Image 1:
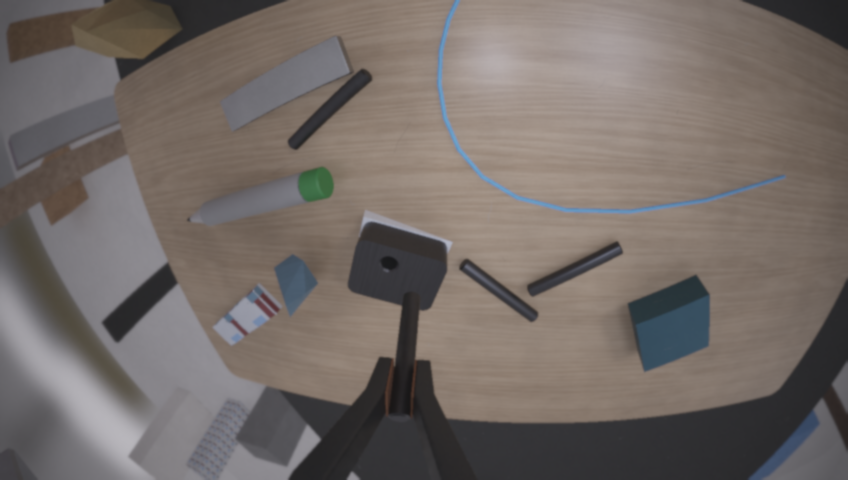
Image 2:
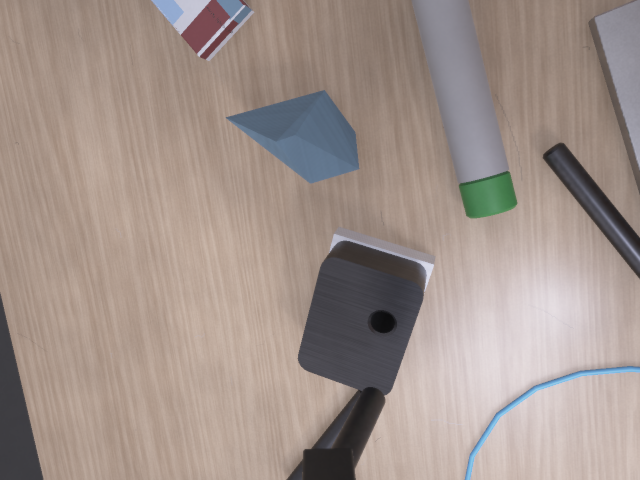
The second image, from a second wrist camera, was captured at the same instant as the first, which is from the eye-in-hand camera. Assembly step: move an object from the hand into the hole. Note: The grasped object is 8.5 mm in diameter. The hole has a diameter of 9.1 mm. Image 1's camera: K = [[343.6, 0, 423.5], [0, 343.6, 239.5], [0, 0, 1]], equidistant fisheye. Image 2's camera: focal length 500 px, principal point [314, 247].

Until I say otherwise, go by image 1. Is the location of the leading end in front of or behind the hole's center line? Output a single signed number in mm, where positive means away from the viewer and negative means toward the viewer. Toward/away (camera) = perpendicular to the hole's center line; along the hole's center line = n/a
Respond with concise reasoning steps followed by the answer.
Image 1: leading end at [411, 296], hole at [388, 264]
Image 2: leading end at [373, 396], hole at [382, 323]
Let g be the gap along the axis, d the offset away from image 1's camera, and s the offset to the right in image 1
s ≈ 14.2 mm
In image 1 it looks 12.6 mm out along the axis: 0.61 g + 0.79 d - 0.05 s = 12.6
In image 2 it looks 4.3 mm across the axis (right is positive): -0.99 d + 0.11 s = 4.3
Solving: g = 25.4 mm, d = -2.8 mm
=> -2.8

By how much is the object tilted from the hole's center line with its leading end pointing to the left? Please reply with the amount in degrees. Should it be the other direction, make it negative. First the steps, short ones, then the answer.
Leading end at [411, 296]
50 mm back along its center line: [402, 391]
If it were straight, that would be at [401, 383]
The difference has a component of 2.2 px to the right
At about 2.6 px/mm, that's 2.2 / 2.6 = 0.8 mm
Its rear end leans asin(0.8 / 50) = 1° that way, so its leading end points to the left
=> +1

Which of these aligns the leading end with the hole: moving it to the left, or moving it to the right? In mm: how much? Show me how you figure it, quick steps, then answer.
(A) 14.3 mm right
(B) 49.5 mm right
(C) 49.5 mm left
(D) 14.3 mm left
Leading end at [411, 296], hole at [388, 264]
Gap along the axis ≈ 25.1 mm
Pushed straight in, it lands at [415, 264]
Its miss has a component of 26.4 px to the right
Scale that way ≈ 1.85 px/mm
Offset = 26.4 / 1.85 = 14.3 mm
=> D

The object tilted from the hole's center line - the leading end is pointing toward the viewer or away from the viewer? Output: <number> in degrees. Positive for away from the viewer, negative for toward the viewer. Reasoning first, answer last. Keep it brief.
If it were straight, the object would be seen about 43° from end-on
It's seen about 50° from end-on
Its rear end leans 50 - 43 = 7° away from the viewer, so its leading end points toward the viewer
=> -7
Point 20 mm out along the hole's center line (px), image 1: [383, 288]
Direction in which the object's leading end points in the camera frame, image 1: [0.06, -0.65, 0.76]
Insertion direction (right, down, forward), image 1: [0.05, -0.54, 0.84]
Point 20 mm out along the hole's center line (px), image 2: [374, 350]
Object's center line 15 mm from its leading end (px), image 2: [359, 424]
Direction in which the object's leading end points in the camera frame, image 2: [0.39, -0.31, 0.87]
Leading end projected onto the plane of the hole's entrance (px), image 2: [383, 357]
